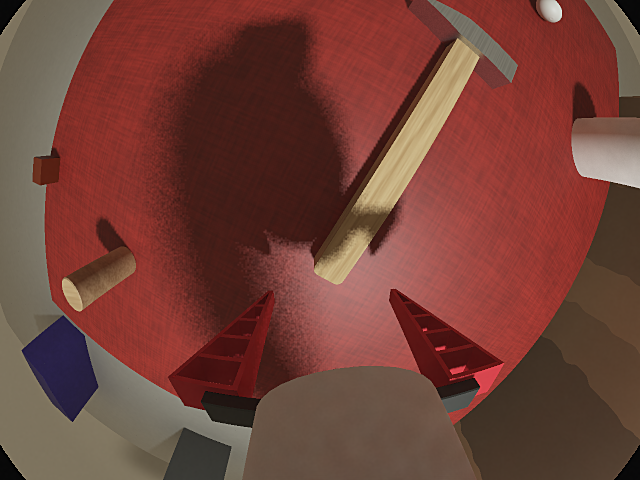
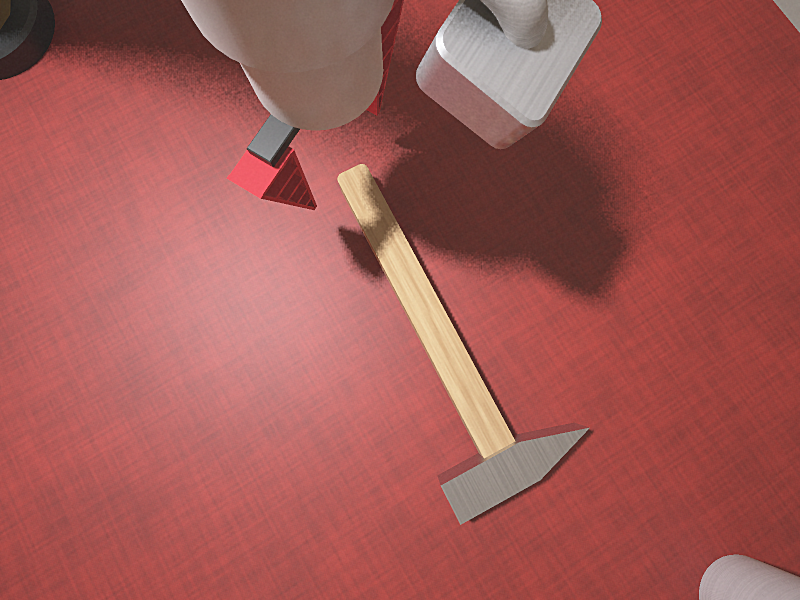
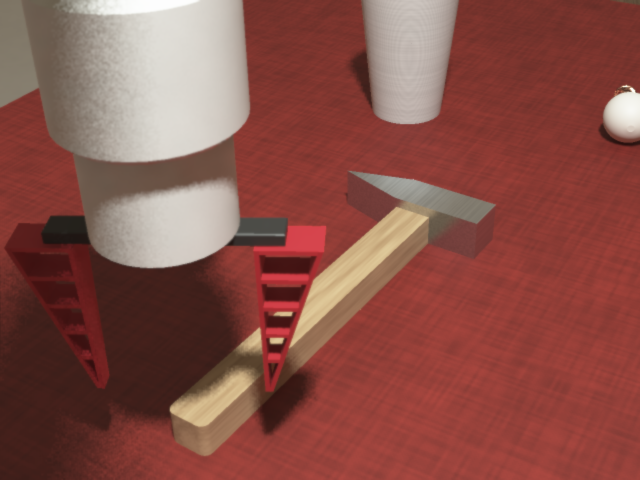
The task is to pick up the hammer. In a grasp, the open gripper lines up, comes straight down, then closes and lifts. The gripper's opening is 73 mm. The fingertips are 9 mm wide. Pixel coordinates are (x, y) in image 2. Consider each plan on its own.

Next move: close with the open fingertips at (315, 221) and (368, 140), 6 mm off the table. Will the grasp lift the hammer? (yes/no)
no

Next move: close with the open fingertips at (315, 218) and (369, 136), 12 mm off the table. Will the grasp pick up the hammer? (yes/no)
no

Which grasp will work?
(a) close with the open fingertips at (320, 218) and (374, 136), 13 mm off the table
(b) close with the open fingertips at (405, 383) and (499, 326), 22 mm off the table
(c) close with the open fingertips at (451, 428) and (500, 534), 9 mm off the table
(c)
